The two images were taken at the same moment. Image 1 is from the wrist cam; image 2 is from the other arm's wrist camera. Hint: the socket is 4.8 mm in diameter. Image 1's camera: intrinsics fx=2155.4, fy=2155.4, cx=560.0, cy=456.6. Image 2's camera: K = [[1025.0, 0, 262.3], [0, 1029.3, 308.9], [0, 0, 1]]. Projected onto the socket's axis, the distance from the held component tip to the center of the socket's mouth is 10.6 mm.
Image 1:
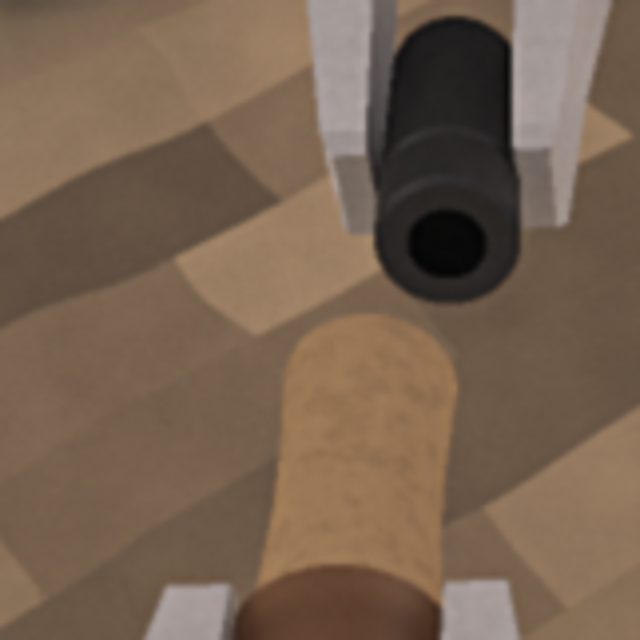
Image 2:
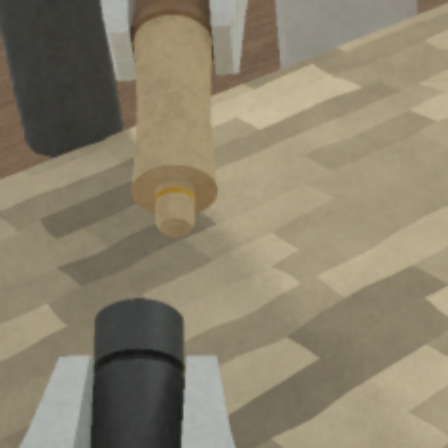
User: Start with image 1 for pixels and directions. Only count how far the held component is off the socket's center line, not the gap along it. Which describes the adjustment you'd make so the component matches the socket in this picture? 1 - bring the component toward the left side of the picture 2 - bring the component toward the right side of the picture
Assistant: 2
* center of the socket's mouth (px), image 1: (447, 244)
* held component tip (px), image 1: (374, 339)
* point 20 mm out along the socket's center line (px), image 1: (436, 436)
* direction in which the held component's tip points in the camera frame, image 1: [-0.02, -0.59, 0.81]
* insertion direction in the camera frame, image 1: [-0.02, -0.58, 0.82]
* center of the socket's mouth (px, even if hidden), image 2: (139, 318)
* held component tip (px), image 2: (175, 227)
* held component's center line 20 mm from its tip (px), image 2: (173, 84)
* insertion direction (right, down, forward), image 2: [0.05, 0.87, -0.50]
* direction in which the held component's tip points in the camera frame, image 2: [0.05, 0.86, -0.51]
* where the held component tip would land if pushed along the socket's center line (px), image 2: (176, 316)
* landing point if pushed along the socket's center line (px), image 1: (384, 243)
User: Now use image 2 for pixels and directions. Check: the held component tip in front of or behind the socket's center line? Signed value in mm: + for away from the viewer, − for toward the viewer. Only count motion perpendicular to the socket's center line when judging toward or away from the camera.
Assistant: -0.5
